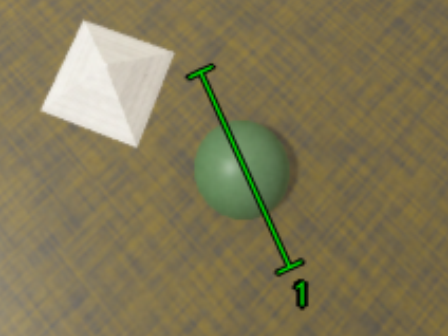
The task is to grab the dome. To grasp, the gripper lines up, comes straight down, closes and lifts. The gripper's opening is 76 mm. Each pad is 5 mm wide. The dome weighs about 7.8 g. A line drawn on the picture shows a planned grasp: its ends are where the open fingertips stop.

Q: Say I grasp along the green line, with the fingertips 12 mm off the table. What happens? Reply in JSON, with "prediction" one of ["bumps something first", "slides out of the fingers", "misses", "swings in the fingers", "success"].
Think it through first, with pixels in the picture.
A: Open fingertips: [200, 72] and [289, 267]
Way in: clear.
The fingers overlap it by 7 mm from their tips.
They meet a corner or a slope.
That's too steep for friction to hold.
Answer: {"prediction": "slides out of the fingers"}
